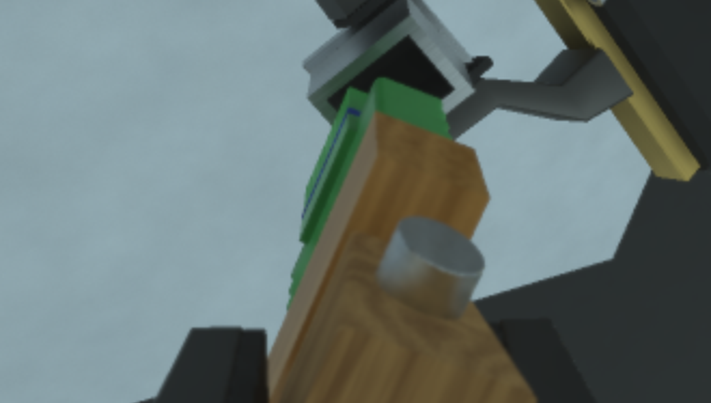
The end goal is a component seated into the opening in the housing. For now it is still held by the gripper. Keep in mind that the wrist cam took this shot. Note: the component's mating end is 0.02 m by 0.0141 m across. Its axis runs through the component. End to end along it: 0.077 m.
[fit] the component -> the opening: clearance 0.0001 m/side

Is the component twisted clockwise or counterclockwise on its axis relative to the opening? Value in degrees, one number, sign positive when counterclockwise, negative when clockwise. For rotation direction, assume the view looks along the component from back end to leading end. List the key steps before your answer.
Across its leading end, its midline runs from x=329, y=136 to x=400, y=162
Matched to the opening, that would run from x=340, y=121 to x=389, y=176
So it's rolled about 28° counterclockwise
Answer: 28

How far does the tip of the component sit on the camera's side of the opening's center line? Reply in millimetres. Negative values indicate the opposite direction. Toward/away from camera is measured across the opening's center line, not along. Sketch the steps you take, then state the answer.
Leading end at x=365, y=149, opening at x=391, y=94
Gap along the axis ≈ 14.1 mm
Pushed straight in, it lands at x=364, y=119
Its miss has a component of 22.8 px away from the camera
Scale that way ≈ 4.96 px/mm
Offset = 22.8 / 4.96 = 4.6 mm
Answer: -4.6

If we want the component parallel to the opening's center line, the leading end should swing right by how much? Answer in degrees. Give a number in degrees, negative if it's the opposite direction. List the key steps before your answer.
Leading end at x=365, y=149
50 mm back along its center line: x=367, y=324
If it were straight, that would be at x=367, y=324
The difference has a component of 0.0 px right
At about 8.5 px/mm, that's 0.0 / 8.5 = 0.0 mm
Its back end leans asin(0.0 / 50) = 0° that way
Answer: 0

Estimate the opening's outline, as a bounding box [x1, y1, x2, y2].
[326, 34, 455, 153]

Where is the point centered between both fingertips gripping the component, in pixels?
x=372, y=365

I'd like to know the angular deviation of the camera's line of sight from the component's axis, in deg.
24 degrees
